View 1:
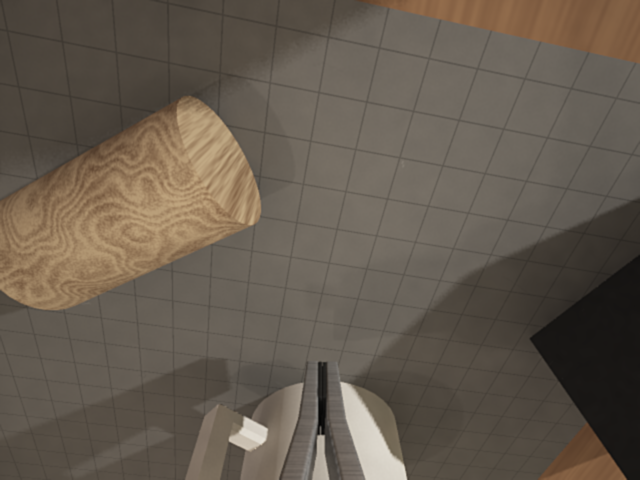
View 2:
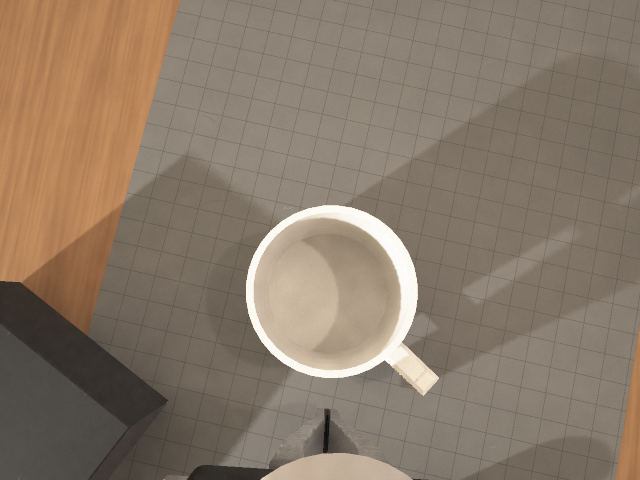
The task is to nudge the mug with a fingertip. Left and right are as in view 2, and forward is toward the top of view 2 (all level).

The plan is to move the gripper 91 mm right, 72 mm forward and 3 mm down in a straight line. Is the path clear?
No.
